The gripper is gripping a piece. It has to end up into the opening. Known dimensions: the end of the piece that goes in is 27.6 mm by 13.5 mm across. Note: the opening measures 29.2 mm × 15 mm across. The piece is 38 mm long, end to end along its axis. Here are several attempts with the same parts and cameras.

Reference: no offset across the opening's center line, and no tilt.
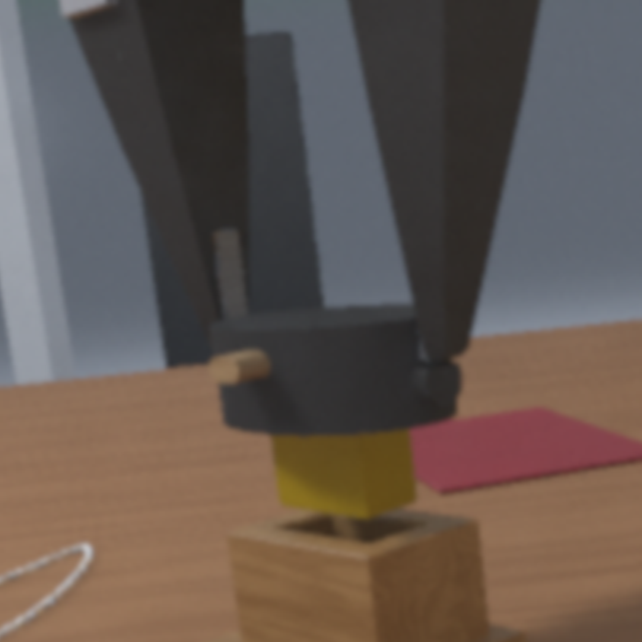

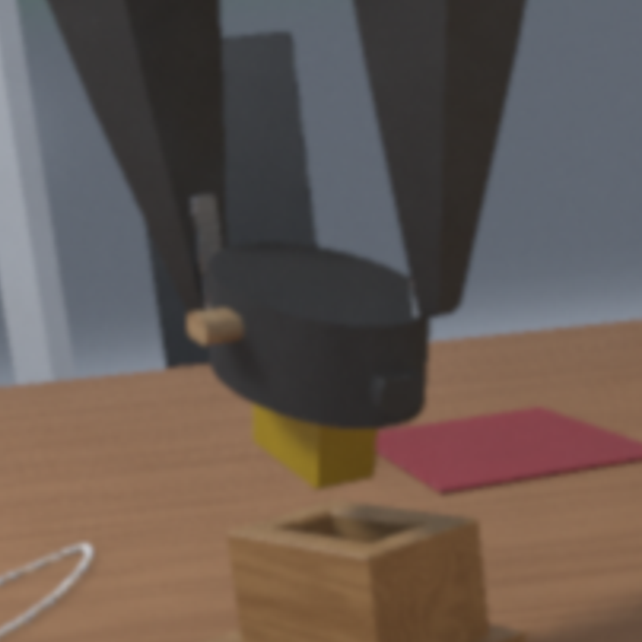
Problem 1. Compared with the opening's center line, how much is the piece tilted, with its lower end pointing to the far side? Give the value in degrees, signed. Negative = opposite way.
14
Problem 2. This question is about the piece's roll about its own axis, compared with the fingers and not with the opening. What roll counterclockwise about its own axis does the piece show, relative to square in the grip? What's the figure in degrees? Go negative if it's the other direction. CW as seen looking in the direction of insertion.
-16
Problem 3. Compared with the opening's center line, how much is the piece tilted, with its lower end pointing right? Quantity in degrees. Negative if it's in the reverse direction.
-8
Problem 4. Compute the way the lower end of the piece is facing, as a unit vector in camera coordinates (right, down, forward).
[-0.07, 0.91, 0.41]

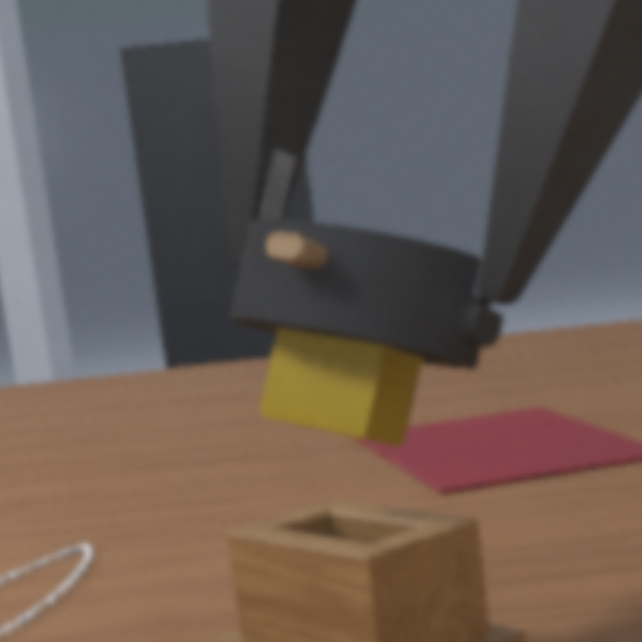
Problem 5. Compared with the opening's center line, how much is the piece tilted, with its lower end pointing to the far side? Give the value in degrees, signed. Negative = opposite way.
-10
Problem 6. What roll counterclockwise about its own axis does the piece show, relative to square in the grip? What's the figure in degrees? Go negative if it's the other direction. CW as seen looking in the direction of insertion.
1
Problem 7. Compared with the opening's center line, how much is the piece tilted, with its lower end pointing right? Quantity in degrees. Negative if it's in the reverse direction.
-19
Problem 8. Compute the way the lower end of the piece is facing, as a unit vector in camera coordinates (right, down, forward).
[-0.22, 0.98, 0.00]

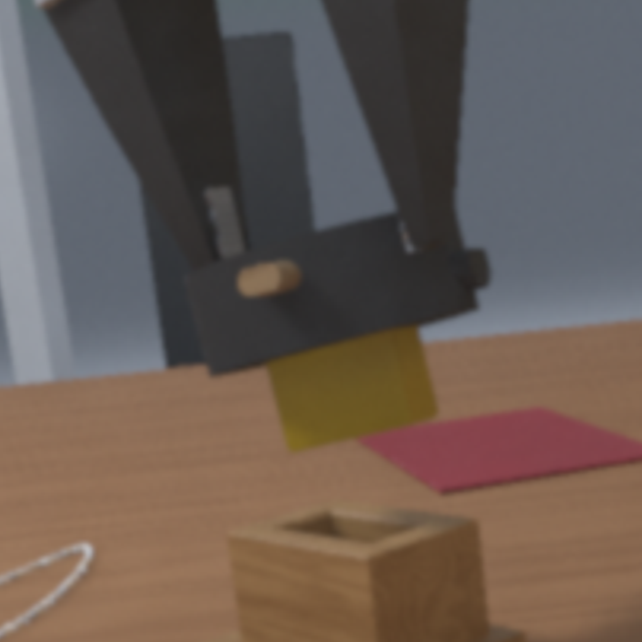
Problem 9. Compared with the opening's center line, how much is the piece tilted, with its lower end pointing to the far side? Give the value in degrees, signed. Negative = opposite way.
-8
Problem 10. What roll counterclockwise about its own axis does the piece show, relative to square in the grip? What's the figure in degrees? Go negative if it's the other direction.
23
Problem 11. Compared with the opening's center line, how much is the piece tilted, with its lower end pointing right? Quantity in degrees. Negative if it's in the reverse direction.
7
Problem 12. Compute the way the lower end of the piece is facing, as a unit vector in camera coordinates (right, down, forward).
[0.24, 0.97, 0.07]

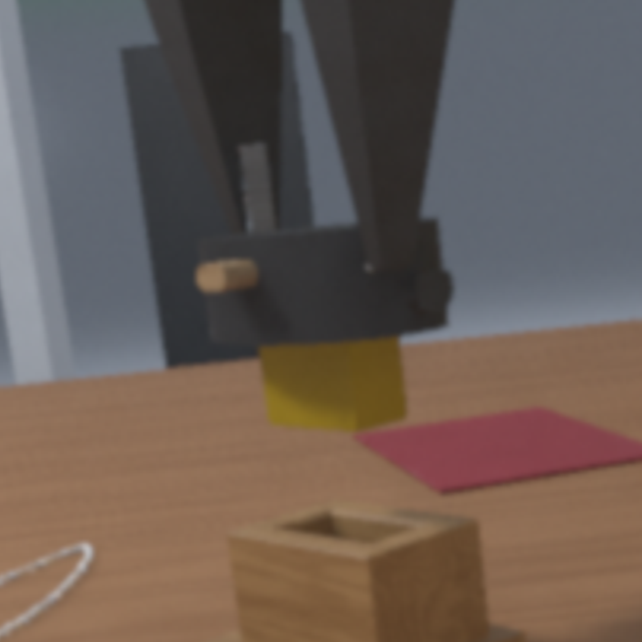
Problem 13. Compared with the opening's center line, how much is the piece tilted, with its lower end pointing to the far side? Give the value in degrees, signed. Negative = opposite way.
0
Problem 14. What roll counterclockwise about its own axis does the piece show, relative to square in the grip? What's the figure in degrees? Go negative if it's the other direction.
17
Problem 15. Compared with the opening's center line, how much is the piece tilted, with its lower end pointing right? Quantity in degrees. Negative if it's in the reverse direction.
0
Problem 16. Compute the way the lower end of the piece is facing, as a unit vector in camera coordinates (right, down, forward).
[0.10, 0.97, 0.21]

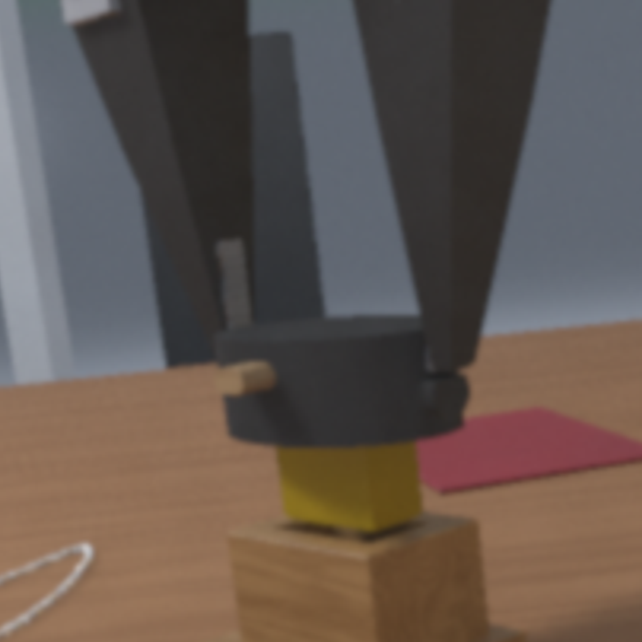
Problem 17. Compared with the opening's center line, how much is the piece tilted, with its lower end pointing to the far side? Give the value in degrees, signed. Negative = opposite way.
0
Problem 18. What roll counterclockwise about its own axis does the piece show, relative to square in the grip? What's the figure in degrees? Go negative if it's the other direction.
0
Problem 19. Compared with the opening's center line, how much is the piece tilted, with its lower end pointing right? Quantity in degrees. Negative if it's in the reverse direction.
0
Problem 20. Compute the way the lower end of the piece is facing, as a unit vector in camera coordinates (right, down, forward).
[0.10, 0.97, 0.21]

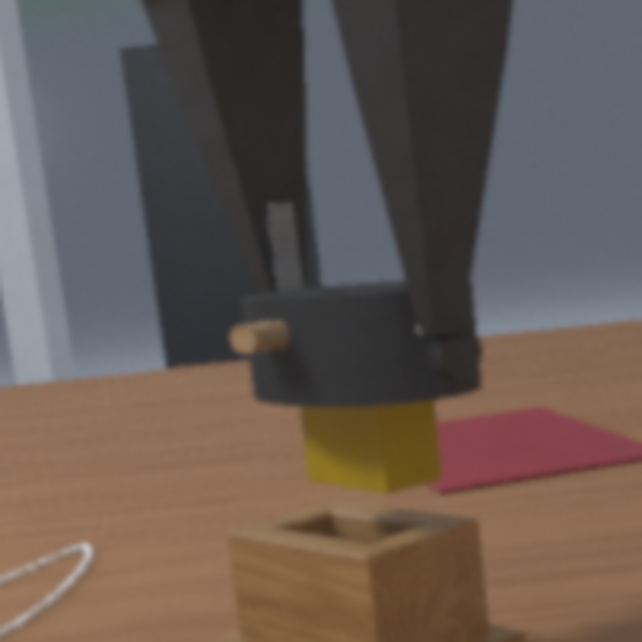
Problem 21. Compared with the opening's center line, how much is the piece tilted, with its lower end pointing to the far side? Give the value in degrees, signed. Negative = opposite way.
-1
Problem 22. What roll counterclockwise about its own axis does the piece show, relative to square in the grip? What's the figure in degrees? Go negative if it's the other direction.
8
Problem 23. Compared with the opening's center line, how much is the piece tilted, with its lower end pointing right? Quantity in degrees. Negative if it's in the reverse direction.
0
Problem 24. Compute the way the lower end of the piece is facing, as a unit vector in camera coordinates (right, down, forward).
[0.10, 0.98, 0.19]

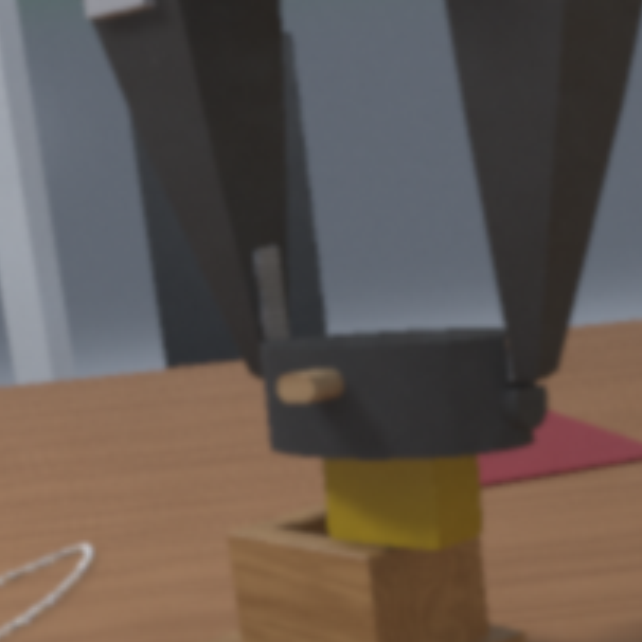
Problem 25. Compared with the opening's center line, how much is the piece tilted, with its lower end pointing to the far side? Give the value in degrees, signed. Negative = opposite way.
-2
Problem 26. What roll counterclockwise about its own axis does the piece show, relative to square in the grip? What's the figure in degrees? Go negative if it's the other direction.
0
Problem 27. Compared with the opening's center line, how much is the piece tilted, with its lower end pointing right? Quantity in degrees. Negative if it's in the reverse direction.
-2
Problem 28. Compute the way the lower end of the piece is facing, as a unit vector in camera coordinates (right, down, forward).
[0.07, 0.98, 0.16]
